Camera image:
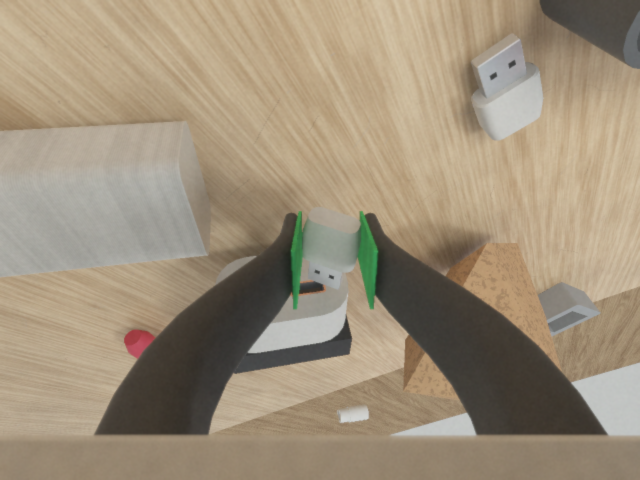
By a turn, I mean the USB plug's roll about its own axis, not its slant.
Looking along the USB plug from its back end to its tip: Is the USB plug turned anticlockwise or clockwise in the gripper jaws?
clockwise
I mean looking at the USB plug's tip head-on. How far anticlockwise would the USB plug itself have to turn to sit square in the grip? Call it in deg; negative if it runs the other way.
-21.4
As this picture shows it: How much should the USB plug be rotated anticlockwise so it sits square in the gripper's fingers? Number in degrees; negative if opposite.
+21.4
